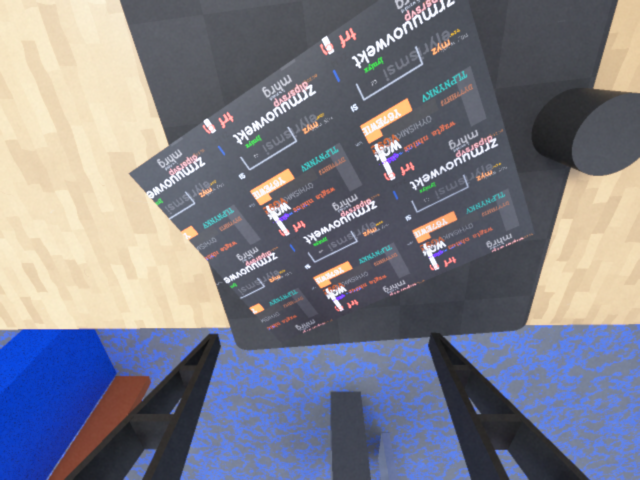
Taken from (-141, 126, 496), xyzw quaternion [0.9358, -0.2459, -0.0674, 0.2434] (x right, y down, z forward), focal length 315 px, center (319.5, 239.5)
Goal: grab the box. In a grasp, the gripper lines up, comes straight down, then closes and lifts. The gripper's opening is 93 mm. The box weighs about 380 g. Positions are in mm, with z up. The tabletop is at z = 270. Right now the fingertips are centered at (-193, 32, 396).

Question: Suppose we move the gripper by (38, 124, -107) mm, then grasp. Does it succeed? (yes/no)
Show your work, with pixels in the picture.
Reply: Open fingertips: (188, 24) and (358, 22)
Their height above the table: 18 mm
Way in: a finger hits the box at (372, 24).
Answer: no

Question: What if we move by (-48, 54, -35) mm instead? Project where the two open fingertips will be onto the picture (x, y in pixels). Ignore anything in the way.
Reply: (98, 253) and (281, 252)

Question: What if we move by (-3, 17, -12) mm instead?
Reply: (197, 298) and (401, 297)

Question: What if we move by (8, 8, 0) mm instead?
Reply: (221, 321) and (439, 320)

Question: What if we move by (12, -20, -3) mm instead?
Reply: (267, 352) and (465, 351)

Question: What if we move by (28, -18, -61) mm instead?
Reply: (302, 266) and (453, 265)

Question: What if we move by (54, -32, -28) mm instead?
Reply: (355, 300) and (534, 300)

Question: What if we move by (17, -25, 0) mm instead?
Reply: (281, 361) and (482, 361)

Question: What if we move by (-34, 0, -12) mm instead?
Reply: (173, 344) and (357, 343)
